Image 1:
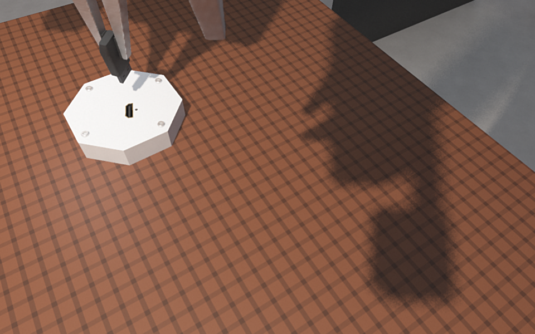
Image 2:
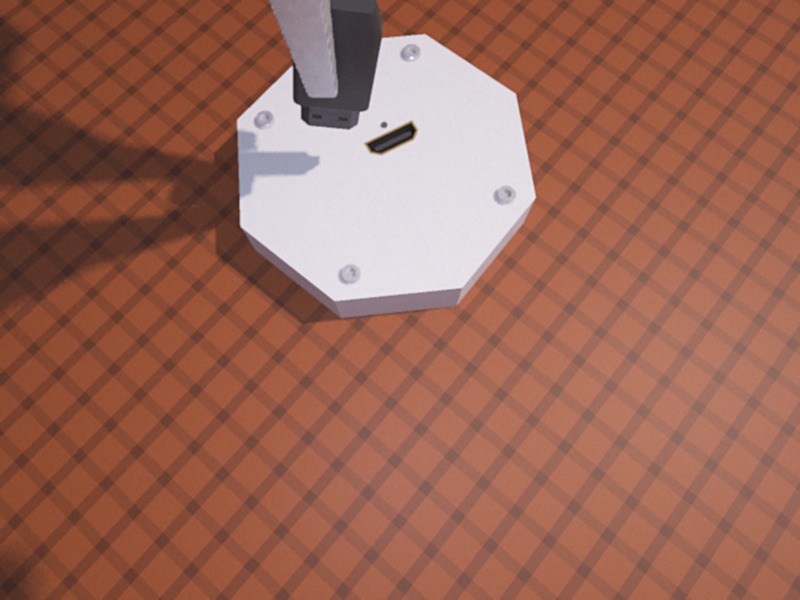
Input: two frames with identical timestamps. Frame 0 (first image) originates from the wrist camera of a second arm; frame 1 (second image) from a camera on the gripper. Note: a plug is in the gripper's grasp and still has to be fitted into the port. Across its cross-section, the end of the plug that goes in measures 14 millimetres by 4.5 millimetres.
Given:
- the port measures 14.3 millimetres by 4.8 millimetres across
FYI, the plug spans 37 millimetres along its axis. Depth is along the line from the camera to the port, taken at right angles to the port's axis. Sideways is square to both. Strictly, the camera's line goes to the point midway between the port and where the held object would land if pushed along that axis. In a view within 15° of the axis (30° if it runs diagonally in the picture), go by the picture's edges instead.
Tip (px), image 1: (124, 75)
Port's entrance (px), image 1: (129, 110)
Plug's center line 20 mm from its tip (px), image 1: (115, 56)
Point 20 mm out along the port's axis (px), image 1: (121, 90)
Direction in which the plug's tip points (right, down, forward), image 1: [-0.01, 0.45, 0.89]
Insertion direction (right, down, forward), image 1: [-0.03, 0.59, 0.80]
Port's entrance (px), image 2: (393, 139)
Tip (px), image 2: (329, 120)
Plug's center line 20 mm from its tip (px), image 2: (334, 63)
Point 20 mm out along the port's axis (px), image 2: (392, 94)
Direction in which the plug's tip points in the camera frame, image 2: [-0.17, 0.32, 0.93]
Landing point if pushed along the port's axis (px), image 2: (337, 160)
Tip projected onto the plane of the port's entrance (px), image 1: (131, 95)
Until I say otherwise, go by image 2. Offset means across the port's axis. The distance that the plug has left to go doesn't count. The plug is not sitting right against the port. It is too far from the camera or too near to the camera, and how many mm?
Too near to the camera, by 4.8 mm.
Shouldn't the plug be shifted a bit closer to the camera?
No
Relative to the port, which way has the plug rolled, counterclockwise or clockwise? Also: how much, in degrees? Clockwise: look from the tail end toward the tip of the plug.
29 degrees clockwise
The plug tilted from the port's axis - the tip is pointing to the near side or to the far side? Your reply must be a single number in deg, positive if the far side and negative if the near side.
-1
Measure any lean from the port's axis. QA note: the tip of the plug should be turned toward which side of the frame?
Right
